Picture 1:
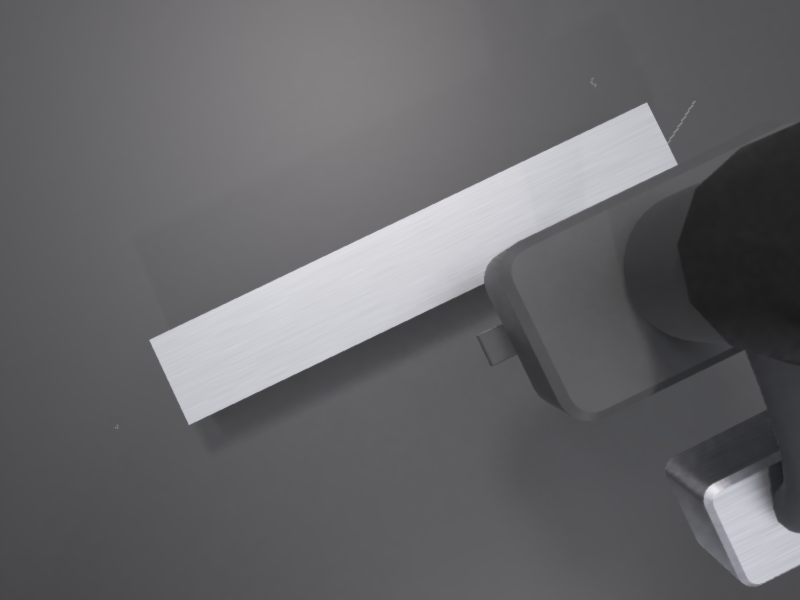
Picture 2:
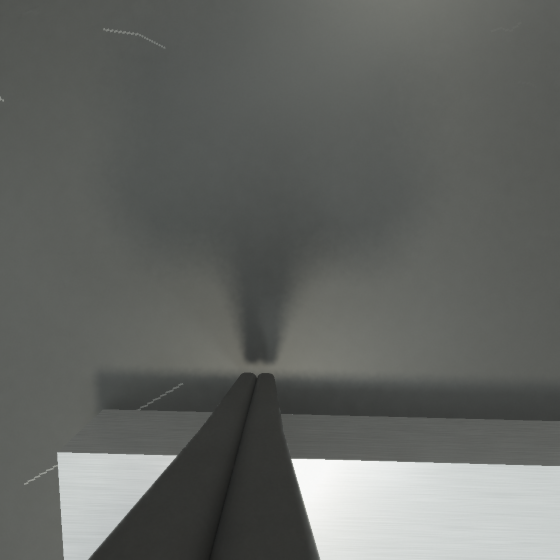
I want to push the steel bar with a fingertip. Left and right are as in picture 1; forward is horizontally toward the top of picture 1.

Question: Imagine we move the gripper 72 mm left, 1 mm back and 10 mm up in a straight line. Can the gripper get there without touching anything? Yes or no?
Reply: No
